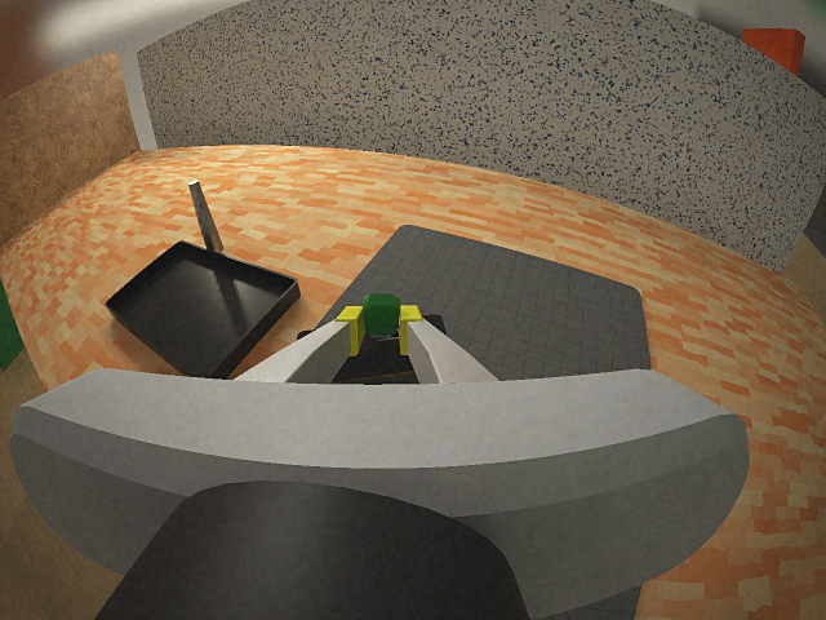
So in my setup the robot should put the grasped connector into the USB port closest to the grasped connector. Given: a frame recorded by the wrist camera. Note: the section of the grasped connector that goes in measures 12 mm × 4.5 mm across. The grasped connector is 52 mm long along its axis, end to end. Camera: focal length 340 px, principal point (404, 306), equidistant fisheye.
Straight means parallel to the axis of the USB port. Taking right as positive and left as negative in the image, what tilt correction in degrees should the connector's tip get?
2°
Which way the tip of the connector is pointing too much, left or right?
It points too much to the left.
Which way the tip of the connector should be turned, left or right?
It should be turned to the right.
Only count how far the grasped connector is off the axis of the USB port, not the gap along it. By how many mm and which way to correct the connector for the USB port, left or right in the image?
4.5 mm right
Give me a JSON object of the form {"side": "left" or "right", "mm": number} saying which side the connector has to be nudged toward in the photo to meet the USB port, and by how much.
{"side": "right", "mm": 4.5}
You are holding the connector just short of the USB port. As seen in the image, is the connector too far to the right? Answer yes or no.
No
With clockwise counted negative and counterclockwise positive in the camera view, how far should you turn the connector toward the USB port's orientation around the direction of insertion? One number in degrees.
+9°
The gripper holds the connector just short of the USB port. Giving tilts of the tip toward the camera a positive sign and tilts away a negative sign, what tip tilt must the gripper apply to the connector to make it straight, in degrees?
+11°
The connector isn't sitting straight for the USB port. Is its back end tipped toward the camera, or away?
Toward
